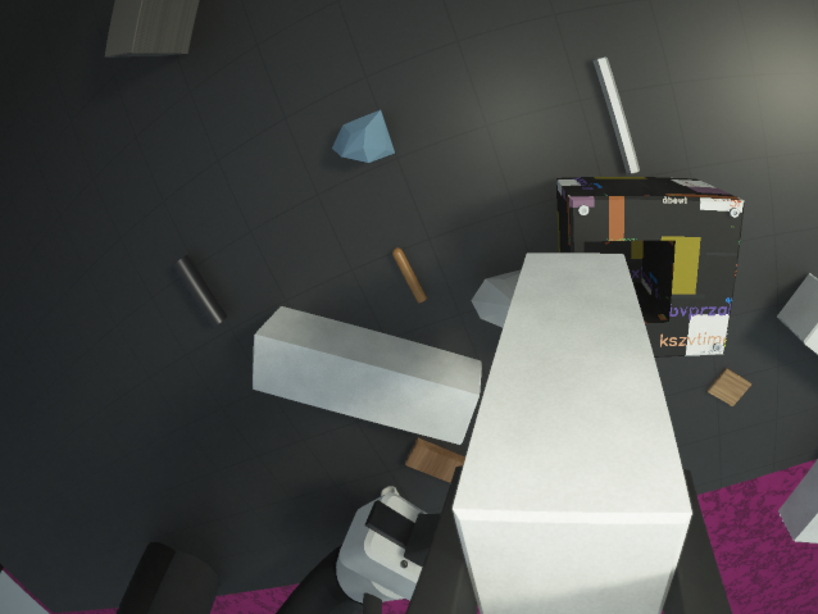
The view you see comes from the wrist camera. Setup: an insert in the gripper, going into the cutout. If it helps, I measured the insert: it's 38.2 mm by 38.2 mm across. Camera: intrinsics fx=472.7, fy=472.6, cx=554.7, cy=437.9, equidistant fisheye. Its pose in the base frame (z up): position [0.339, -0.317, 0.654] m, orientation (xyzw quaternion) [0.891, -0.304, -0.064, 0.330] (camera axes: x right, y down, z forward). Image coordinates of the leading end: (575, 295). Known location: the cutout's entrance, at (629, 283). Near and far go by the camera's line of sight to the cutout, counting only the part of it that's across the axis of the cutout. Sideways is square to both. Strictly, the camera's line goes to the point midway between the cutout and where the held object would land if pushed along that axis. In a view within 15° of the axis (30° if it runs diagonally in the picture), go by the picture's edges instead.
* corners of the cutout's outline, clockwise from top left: (583, 241), (675, 240), (669, 322), (584, 326)
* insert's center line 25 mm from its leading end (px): (574, 321)
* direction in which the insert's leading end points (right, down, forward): [0.04, -0.63, 0.77]
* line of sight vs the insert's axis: 22 degrees
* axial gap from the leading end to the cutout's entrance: 13 mm
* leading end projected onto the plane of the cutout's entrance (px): (571, 285)

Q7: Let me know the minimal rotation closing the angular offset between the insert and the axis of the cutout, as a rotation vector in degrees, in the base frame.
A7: [4, 6, 0]

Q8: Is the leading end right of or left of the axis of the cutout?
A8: left

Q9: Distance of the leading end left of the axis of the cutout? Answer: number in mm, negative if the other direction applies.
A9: 23

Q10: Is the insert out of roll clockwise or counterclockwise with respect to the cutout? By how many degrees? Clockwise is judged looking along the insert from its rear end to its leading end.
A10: 1 degree clockwise

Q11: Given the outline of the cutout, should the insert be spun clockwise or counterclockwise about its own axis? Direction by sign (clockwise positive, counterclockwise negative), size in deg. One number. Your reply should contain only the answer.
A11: -1

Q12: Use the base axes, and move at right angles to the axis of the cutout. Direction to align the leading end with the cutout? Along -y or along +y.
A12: -y

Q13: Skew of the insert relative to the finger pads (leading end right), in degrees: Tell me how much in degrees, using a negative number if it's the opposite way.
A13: 0

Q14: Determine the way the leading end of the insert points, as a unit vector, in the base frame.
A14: [0.10, -0.07, -0.99]

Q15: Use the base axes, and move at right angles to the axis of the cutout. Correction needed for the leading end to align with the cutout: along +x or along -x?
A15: +x

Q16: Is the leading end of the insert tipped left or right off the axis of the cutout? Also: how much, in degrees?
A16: 7 degrees right
